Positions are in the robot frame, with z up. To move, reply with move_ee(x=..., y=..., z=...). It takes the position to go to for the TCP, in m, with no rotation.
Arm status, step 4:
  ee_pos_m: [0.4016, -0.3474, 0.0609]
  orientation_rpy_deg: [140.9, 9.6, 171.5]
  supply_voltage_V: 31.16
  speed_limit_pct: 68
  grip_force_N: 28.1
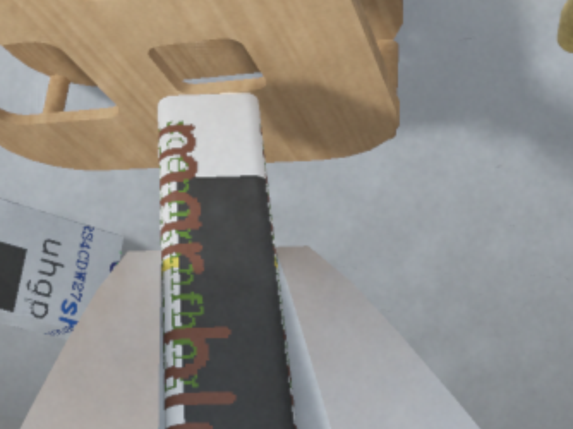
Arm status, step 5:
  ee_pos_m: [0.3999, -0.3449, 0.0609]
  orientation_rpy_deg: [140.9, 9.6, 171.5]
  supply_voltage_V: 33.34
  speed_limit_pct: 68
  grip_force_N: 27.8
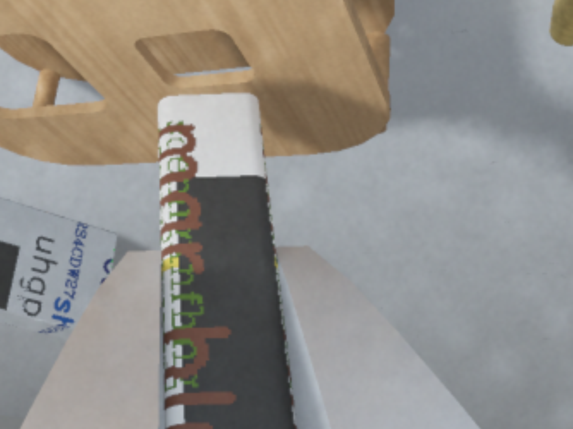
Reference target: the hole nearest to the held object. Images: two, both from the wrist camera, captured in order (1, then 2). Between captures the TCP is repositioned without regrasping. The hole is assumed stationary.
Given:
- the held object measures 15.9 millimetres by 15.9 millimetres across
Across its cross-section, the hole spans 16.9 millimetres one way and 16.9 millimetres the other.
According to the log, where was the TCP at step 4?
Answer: [0.4016, -0.3474, 0.0609]

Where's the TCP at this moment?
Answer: [0.3999, -0.3449, 0.0609]
